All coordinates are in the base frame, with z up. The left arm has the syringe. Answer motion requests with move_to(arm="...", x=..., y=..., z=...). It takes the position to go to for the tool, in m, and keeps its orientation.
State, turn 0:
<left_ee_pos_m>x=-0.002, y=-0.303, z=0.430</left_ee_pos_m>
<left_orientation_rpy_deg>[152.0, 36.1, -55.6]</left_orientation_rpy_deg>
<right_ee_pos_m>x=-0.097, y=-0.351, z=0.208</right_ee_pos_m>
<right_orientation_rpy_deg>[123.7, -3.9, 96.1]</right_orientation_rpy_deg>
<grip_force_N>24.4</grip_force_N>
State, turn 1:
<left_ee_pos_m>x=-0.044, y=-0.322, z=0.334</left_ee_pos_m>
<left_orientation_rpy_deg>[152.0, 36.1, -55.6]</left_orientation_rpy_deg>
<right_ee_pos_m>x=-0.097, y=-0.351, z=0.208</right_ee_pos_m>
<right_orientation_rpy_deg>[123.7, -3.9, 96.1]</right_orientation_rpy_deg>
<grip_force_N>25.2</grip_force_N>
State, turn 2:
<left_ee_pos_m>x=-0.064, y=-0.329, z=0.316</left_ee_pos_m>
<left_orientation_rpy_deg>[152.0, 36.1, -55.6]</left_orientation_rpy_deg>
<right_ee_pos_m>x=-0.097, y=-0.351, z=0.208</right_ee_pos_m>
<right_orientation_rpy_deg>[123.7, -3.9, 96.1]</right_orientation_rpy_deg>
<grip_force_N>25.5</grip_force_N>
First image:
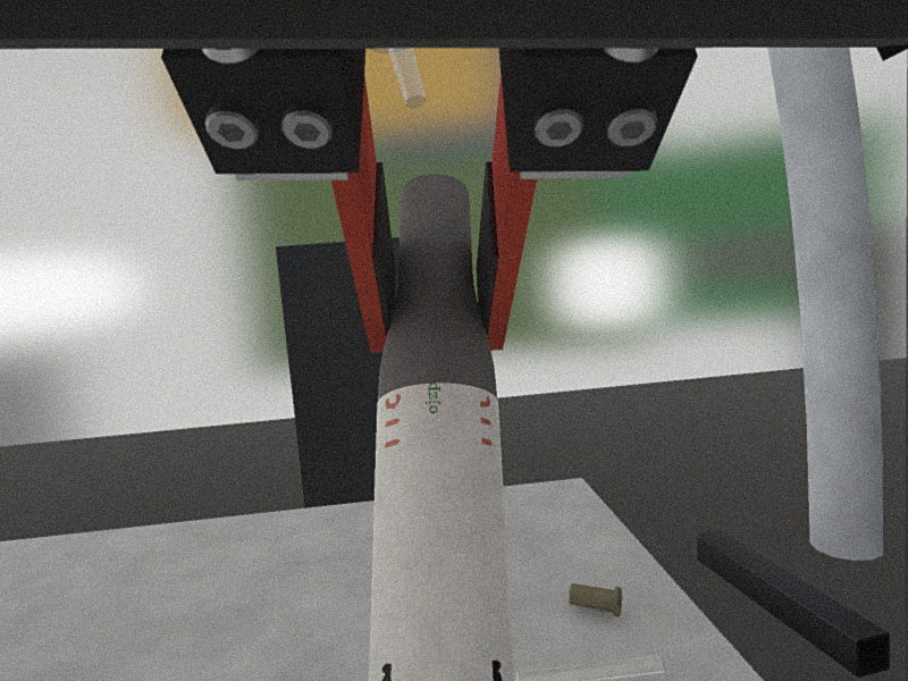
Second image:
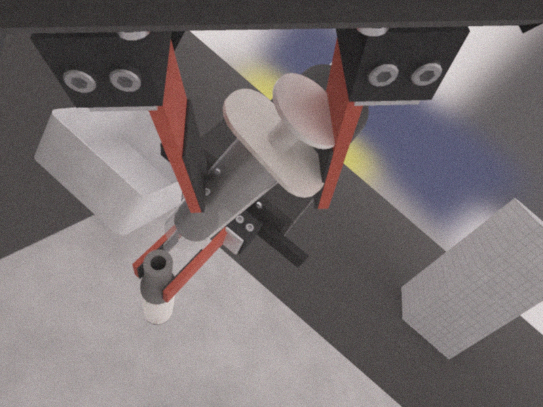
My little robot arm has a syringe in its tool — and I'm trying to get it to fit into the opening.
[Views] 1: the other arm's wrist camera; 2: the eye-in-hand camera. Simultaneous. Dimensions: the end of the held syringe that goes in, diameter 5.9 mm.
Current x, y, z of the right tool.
x=-0.097, y=-0.351, z=0.208
